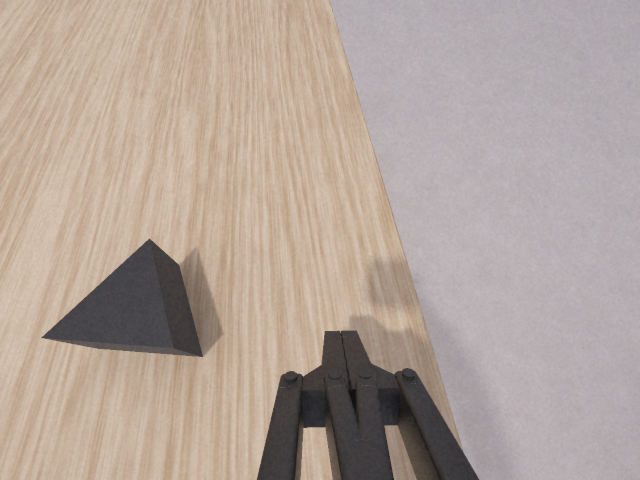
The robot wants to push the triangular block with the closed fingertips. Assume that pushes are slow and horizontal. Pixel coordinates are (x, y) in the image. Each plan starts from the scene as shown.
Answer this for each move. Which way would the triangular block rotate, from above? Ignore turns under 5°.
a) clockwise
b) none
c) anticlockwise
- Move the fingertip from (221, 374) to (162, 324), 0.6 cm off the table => b
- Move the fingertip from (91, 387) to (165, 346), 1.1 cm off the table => c
